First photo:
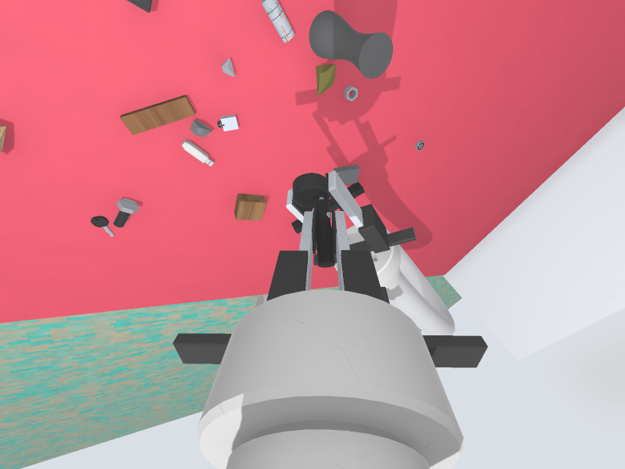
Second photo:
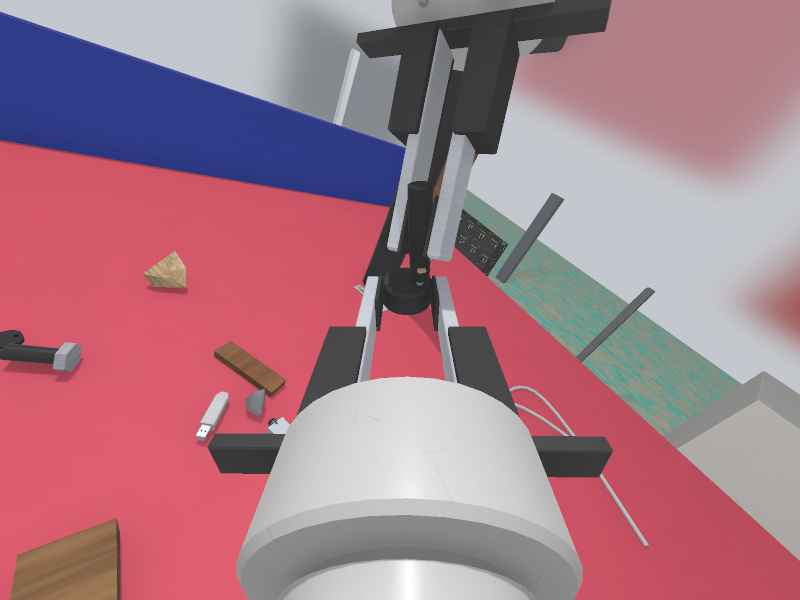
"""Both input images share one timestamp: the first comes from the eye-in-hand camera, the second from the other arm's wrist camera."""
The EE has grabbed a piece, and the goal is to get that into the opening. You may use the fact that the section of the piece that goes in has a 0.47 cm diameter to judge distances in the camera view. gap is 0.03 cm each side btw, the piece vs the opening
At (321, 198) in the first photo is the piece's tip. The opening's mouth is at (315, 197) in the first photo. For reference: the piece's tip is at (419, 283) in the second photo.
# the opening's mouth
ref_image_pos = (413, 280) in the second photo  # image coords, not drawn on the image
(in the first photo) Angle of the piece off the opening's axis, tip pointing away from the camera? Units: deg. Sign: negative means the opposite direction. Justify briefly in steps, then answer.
If it were straight, the piece would be seen about 55° from end-on
It's seen about 56° from end-on
Its back end leans 56 - 55 = 1° away from the camera, so its tip points towards the camera
Final answer: -1
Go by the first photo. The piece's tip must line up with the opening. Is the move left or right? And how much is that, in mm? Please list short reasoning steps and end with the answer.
Tip at (321, 198), opening at (315, 197)
Gap along the axis ≈ 0.2 mm
Pushed straight in, it lands at (321, 197)
Its miss has a component of 5.5 px right
Scale that way ≈ 1.11 px/mm
Offset = 5.5 / 1.11 = 5.0 mm
Final answer: 5.0 mm left
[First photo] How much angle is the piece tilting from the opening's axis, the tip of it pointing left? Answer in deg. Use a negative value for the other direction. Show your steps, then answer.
Tip at (321, 198)
50 mm back along its center line: (325, 249)
If it were straight, that would be at (327, 248)
The difference has a component of 1.9 px left
At about 1.23 px/mm, that's 1.9 / 1.23 = 1.5 mm
Its back end leans asin(1.5 / 50) = 2° that way, so its tip points right
Final answer: -2
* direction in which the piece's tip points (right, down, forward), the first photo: [-0.05, -0.90, 0.43]
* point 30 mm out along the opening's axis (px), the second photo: (415, 239)
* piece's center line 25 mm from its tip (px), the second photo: (419, 250)
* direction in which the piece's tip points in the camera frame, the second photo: [0.03, 0.78, 0.63]
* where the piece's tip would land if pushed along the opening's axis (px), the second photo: (419, 284)
